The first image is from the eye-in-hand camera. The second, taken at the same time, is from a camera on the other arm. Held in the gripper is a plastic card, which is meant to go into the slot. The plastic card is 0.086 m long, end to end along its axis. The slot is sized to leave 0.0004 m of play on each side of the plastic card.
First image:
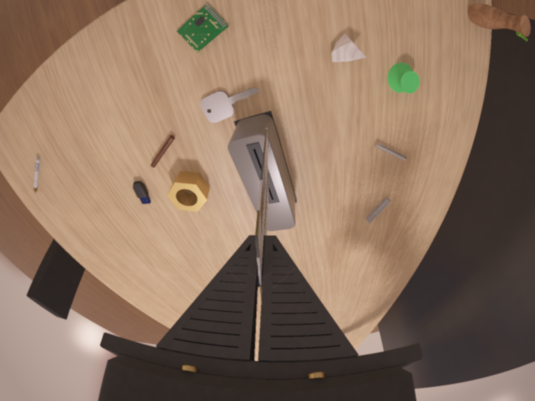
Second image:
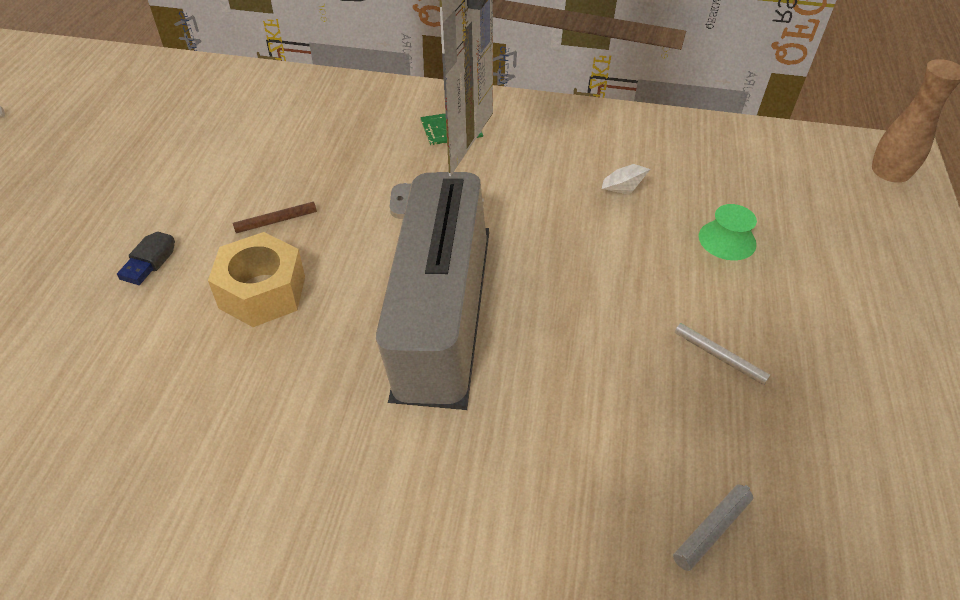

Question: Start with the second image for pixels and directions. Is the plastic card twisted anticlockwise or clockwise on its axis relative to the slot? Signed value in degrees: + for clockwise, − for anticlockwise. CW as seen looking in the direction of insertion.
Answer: 15
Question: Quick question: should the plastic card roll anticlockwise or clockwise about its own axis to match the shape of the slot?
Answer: Anticlockwise
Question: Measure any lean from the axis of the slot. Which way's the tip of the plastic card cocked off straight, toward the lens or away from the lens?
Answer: Toward
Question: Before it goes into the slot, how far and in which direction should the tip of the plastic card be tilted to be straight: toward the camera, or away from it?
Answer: 3° away from the camera
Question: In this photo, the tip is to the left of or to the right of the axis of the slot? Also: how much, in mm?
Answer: 17 mm right
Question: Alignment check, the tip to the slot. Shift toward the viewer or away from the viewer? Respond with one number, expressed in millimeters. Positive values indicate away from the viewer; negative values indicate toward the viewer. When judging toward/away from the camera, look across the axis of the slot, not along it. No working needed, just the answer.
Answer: -23
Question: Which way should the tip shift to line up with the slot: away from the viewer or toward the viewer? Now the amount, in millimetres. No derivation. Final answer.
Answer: 23 mm toward
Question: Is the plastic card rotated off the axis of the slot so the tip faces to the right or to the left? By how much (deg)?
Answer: 4° left
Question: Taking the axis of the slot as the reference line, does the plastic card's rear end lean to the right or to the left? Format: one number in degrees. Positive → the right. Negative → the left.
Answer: 4
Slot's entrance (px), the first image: x=264, y=176
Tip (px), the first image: x=267, y=165
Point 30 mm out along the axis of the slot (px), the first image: x=260, y=201
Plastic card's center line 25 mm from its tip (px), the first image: x=265, y=187
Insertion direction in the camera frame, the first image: [0.06, -0.70, 0.71]
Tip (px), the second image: x=472, y=143
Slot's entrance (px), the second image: x=445, y=222
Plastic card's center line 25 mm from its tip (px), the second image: x=470, y=94
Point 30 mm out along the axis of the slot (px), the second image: x=436, y=171
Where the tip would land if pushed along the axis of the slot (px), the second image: x=476, y=185
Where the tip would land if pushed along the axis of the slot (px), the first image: x=269, y=146
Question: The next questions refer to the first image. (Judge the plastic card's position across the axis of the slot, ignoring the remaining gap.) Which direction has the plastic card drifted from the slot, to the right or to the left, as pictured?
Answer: It has drifted to the right.
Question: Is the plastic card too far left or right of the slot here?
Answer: right
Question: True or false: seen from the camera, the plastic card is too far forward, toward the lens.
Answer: True
